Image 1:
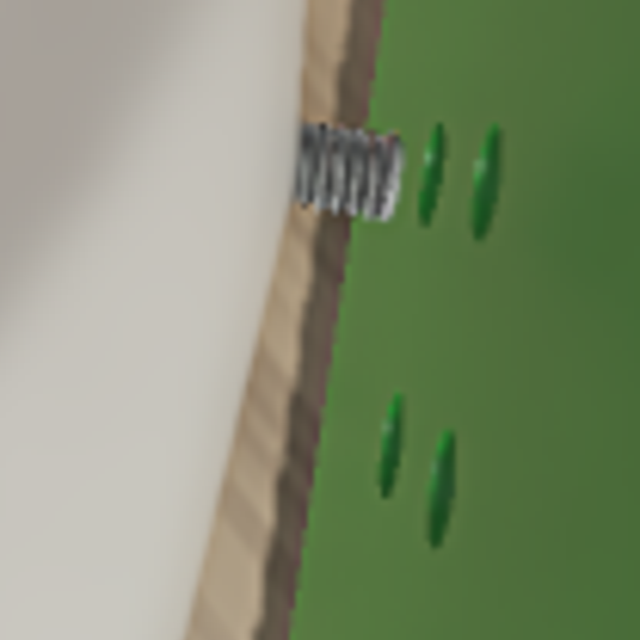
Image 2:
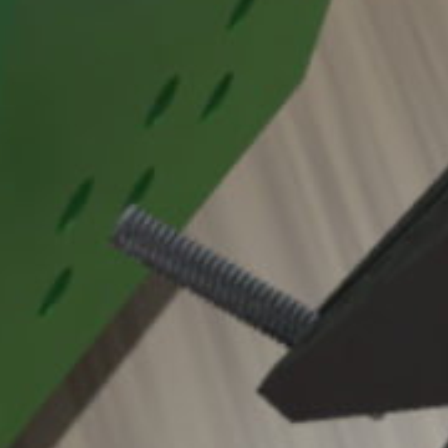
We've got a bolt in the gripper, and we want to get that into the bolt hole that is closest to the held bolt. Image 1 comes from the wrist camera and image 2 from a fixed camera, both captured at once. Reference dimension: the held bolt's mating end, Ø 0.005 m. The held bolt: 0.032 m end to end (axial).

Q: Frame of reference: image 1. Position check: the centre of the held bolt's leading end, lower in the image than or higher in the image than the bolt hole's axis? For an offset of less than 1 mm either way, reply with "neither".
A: neither

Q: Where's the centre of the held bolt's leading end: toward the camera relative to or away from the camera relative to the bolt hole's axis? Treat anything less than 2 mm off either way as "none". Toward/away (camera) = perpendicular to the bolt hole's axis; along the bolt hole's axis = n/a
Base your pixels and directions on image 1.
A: none

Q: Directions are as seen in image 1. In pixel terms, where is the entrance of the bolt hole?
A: (486, 183)

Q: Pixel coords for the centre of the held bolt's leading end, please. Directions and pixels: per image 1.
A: (393, 177)

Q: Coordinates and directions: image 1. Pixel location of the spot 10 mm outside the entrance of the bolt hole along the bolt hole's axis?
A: (304, 154)

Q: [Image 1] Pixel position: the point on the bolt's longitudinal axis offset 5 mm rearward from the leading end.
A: (301, 163)

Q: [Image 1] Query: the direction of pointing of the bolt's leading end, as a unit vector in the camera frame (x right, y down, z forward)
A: [0.99, 0.15, -0.04]

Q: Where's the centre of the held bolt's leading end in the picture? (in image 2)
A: (121, 225)

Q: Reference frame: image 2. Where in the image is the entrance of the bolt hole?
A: (75, 206)

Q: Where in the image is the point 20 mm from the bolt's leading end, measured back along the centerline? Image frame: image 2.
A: (293, 325)

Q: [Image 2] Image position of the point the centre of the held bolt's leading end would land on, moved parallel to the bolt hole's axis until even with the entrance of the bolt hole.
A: (78, 200)

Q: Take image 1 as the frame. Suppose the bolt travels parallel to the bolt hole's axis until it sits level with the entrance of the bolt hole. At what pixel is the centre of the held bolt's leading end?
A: (487, 192)
